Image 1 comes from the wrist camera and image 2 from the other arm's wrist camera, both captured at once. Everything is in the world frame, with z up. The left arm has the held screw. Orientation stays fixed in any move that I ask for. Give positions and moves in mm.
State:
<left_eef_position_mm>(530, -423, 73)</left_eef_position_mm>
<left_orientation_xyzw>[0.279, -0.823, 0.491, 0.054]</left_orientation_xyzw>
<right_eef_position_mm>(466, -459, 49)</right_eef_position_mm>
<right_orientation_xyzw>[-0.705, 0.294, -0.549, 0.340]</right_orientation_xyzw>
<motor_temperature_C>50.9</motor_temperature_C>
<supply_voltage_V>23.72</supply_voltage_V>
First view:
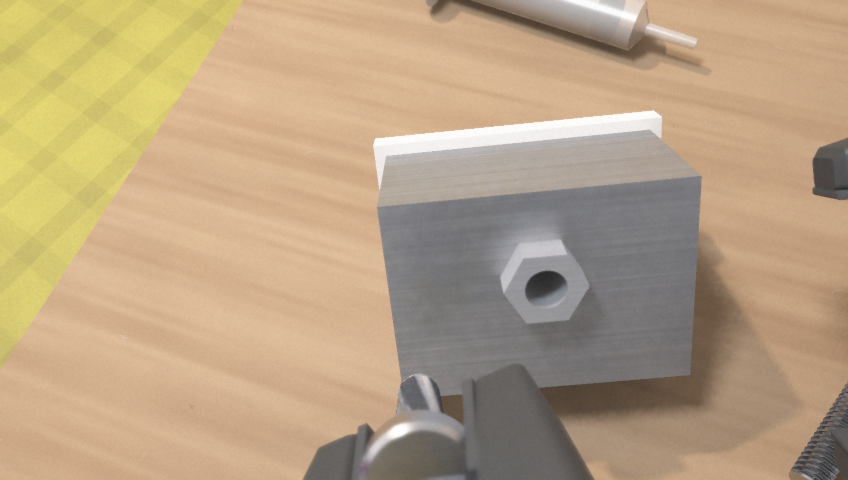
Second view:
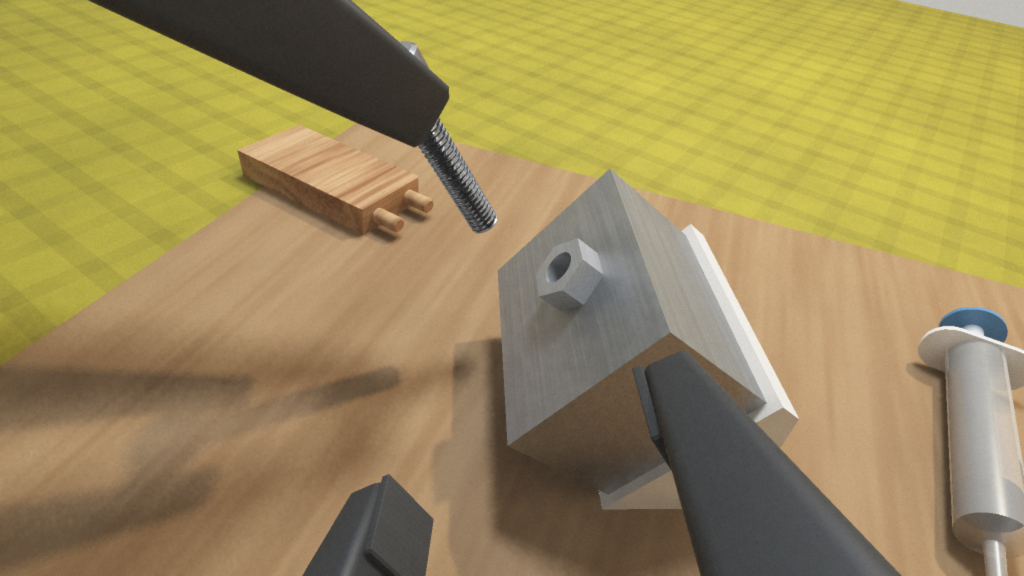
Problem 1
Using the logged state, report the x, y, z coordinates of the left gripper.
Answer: (530, -423, 73)

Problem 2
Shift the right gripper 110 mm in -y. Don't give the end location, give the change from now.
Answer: (0, -110, 0)
